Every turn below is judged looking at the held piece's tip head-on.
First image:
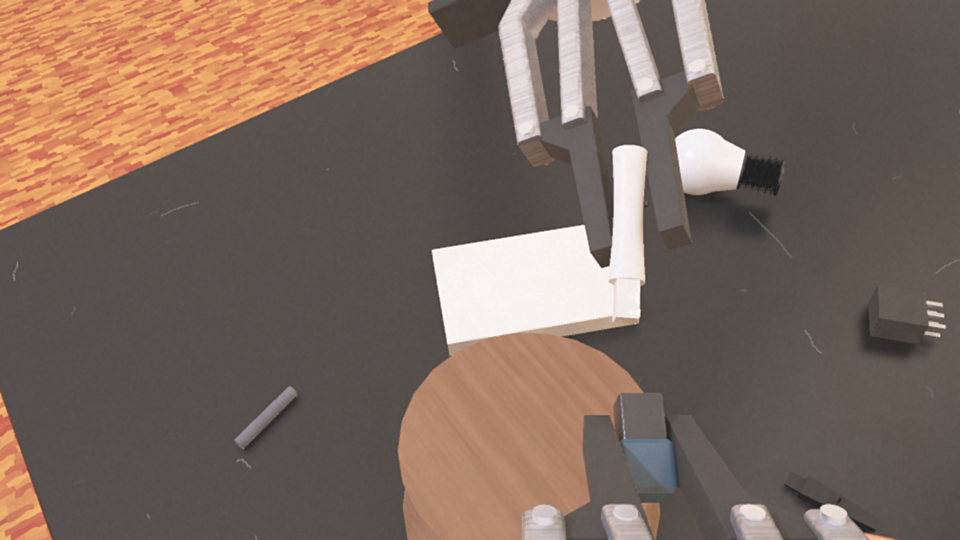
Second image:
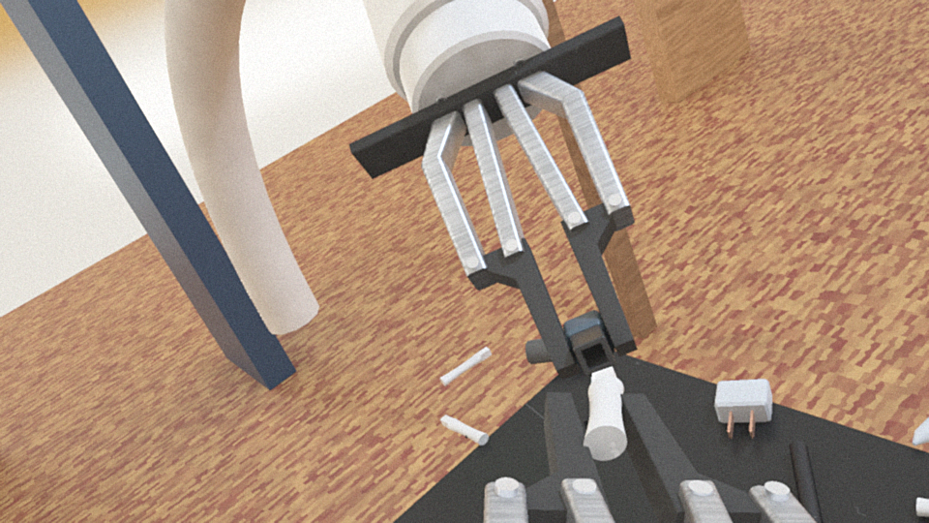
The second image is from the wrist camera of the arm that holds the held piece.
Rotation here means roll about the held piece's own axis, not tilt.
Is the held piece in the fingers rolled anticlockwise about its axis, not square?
no
